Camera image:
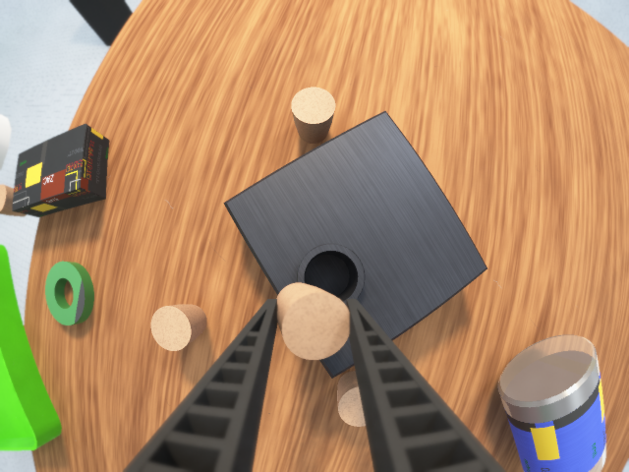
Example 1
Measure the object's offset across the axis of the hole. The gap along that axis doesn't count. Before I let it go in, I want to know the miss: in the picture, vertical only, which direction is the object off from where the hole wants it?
Down
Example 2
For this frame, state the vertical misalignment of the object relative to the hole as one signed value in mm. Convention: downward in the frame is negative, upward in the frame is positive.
-10 mm
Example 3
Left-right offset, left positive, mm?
13 mm
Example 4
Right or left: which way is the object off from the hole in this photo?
It's off to the left.
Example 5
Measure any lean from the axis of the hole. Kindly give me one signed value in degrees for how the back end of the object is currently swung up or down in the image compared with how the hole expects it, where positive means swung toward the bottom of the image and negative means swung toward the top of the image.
+8°
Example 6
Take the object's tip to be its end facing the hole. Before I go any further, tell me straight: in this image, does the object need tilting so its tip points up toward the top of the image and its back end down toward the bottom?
No
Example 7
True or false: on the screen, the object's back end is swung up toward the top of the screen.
False
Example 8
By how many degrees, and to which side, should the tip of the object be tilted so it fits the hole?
15° to the right
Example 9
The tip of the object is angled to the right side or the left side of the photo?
It is angled to the left side.
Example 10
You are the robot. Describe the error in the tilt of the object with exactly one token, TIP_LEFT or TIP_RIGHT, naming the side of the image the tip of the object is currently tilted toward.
TIP_LEFT
